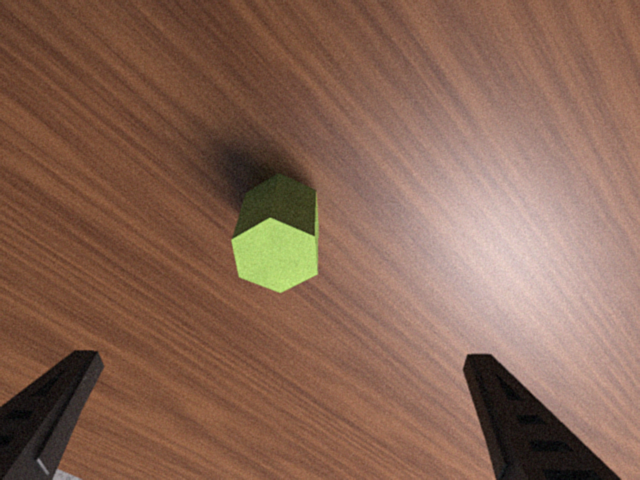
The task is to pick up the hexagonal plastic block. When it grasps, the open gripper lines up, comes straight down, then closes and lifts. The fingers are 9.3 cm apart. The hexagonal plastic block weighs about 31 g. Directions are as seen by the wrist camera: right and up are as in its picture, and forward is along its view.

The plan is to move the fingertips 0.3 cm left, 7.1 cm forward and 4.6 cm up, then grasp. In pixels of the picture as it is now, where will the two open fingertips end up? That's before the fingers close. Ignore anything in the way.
[179, 204] and [399, 205]

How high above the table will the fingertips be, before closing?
1.8 cm

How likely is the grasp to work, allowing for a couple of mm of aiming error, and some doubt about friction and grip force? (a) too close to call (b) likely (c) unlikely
a

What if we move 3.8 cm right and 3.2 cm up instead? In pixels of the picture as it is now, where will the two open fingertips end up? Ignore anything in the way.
[248, 233] and [611, 235]

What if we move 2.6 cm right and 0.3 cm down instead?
[203, 370] and [566, 373]

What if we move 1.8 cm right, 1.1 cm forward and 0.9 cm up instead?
[184, 316] and [513, 319]

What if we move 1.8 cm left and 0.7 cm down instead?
[30, 385] and [392, 389]
